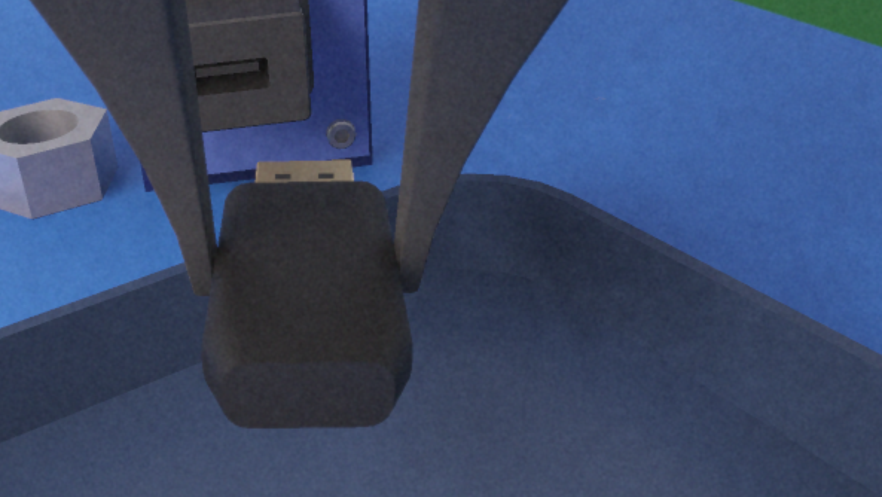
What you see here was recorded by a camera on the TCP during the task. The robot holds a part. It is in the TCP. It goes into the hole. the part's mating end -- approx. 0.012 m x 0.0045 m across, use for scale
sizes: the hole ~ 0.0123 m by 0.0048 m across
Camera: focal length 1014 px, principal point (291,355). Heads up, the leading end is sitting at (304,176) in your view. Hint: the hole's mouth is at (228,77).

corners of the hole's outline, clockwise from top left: (185,66), (267,57), (270,87), (190,97)
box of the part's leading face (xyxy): [256, 159, 351, 194]
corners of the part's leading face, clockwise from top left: (256,160), (351,159), (351,192), (258,194)
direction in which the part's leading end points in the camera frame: [0.01, -0.51, 0.86]
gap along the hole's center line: 32 mm
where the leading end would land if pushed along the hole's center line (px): (280,84)
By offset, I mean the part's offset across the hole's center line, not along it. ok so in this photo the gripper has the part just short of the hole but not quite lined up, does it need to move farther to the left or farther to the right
farther to the left
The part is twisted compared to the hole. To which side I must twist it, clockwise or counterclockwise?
Counterclockwise
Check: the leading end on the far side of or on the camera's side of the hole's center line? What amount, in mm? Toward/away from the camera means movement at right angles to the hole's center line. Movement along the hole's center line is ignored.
3 mm to the far side
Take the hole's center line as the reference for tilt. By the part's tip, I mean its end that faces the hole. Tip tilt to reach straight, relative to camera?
6° toward the camera.
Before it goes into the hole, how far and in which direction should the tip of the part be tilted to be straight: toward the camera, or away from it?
6° toward the camera
